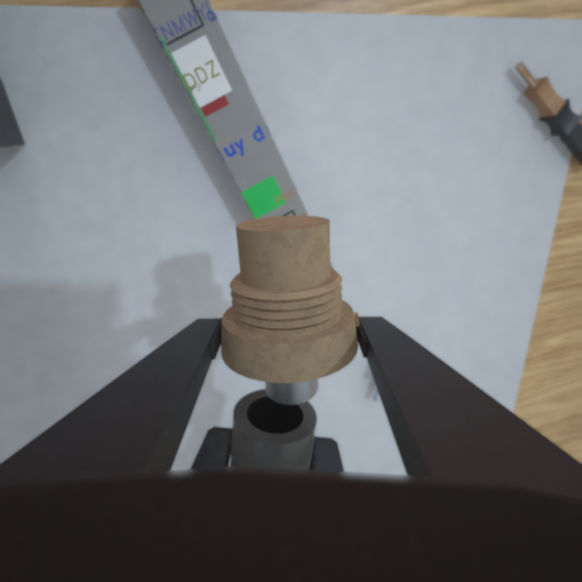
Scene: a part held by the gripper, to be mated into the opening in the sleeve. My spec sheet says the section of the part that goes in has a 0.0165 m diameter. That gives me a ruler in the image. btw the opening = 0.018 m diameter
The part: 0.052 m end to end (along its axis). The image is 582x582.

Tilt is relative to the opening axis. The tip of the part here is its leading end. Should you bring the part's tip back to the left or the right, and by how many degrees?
The left, 8°

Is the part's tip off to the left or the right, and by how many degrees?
The right, 8°

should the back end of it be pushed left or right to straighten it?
right

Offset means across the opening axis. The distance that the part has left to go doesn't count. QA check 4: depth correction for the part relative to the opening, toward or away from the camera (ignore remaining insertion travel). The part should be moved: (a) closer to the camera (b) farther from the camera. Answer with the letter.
a

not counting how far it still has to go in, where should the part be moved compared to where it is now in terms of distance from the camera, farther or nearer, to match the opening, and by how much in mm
nearer, 2.4 mm

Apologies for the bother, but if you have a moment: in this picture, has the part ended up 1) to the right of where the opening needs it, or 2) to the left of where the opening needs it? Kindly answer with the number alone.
1
